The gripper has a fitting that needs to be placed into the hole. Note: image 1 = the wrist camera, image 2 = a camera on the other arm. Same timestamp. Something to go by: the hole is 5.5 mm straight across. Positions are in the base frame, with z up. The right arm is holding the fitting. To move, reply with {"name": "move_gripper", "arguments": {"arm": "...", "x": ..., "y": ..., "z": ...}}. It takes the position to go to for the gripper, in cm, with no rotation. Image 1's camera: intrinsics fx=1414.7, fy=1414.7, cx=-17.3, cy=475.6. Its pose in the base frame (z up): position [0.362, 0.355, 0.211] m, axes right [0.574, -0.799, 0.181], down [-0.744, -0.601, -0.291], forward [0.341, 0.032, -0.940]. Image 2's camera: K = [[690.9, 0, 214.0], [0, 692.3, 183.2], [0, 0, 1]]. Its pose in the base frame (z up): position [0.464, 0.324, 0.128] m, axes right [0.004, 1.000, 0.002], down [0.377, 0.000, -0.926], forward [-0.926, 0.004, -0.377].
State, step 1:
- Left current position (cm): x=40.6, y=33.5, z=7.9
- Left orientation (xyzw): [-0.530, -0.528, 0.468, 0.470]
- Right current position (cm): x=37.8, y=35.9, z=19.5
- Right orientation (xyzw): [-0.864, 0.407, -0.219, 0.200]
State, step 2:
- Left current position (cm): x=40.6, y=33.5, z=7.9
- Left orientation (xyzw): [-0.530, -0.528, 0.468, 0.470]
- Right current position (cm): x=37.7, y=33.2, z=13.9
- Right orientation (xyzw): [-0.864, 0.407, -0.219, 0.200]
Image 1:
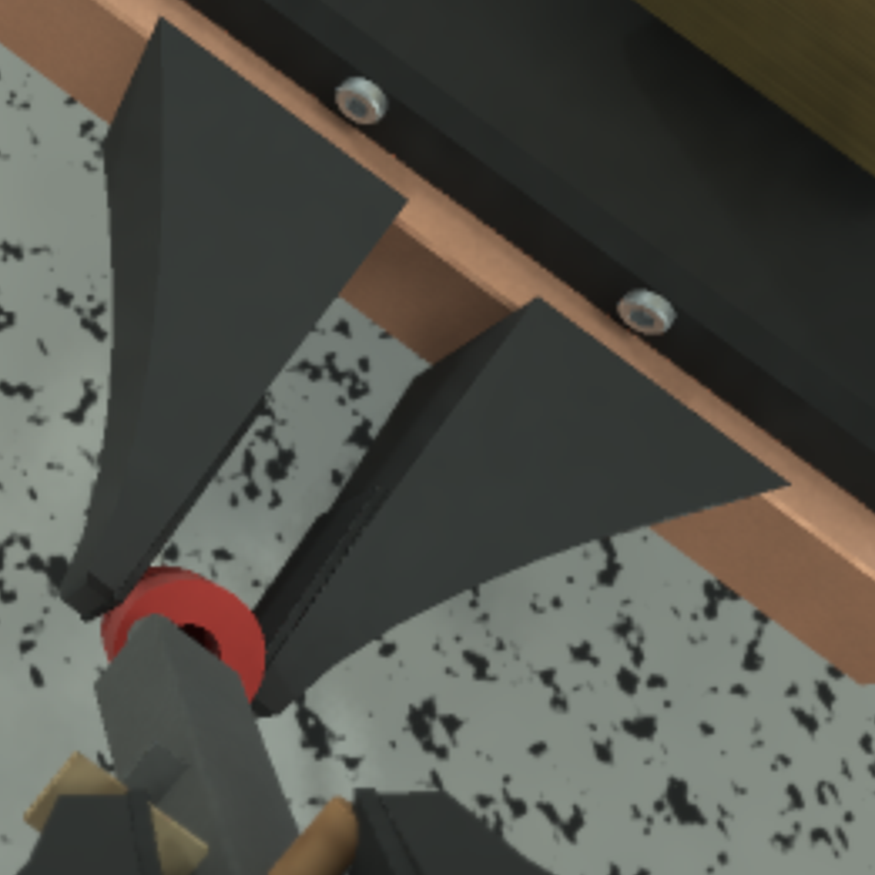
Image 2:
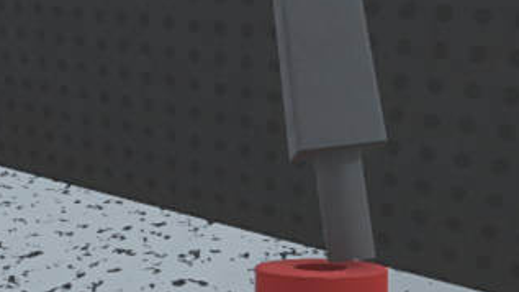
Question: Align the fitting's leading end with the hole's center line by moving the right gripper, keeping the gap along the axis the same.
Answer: {"name": "move_gripper", "arguments": {"arm": "right", "x": 37.8, "y": 32.9, "z": 13.9}}
